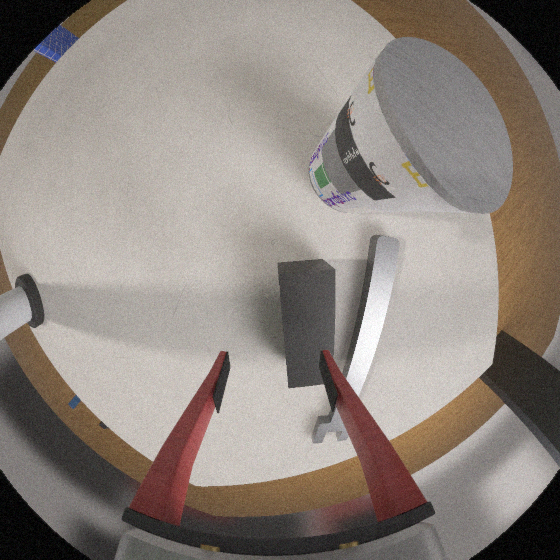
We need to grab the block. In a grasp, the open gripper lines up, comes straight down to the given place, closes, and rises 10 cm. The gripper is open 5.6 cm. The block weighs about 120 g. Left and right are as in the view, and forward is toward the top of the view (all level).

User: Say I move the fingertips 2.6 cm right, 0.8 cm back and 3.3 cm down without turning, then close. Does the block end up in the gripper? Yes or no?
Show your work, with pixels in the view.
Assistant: Open fingertips: (272, 342) and (342, 339)
Their height above the table: 2.8 cm
Way in: clear.
The fingers overlap it by 0.9 cm from their tips.
Width at the pads: 3.8 cm
Once gripped, the pads press on it about 5° from head-on.
Weight: about 120 g
Center of mass: (306, 326), 0.9 cm horizontally from the middle of where it's gripped
The pads can hold that.
Answer: Yes
